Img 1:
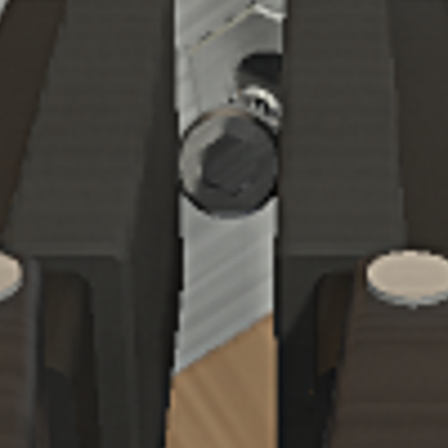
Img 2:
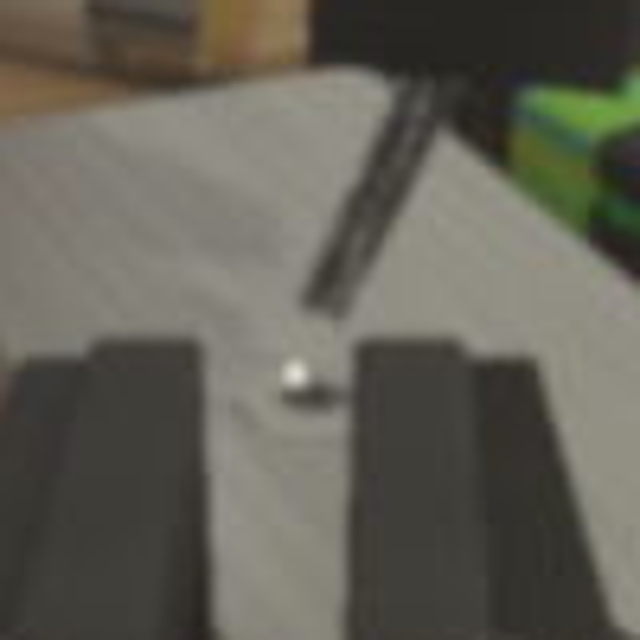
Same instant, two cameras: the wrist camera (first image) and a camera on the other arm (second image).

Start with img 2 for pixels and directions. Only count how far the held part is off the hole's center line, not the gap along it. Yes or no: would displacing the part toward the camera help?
Yes
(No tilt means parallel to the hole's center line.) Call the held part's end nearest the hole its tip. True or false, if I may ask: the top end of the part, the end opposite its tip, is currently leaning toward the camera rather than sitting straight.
True
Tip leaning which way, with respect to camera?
Away from the camera.
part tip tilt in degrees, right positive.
-21
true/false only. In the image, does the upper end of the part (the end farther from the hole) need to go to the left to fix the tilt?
true
